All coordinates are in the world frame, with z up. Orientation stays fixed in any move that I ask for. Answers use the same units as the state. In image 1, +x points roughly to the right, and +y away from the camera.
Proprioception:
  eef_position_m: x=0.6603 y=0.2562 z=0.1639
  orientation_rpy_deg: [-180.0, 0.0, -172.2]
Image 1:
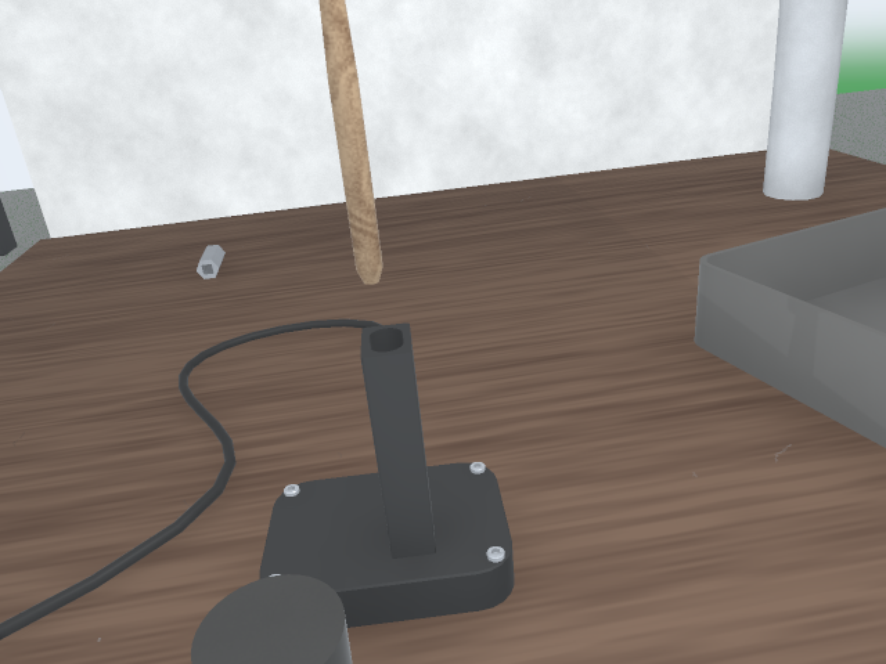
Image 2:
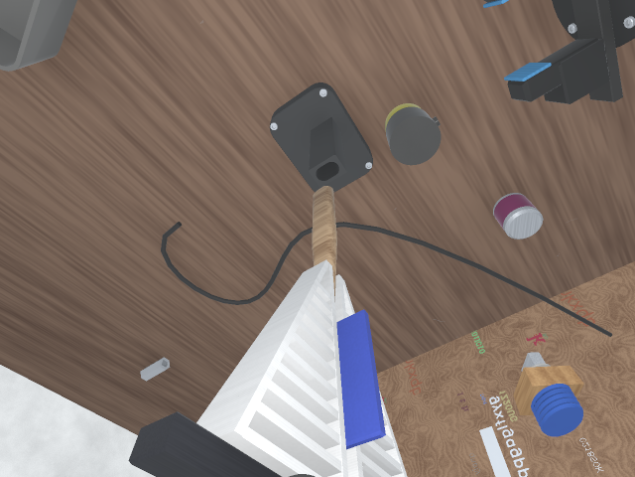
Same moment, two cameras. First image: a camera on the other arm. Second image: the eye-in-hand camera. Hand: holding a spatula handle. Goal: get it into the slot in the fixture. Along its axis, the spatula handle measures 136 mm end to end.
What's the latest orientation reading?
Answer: [-180.0, 0.0, -172.2]
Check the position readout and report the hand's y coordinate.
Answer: 0.2562 m
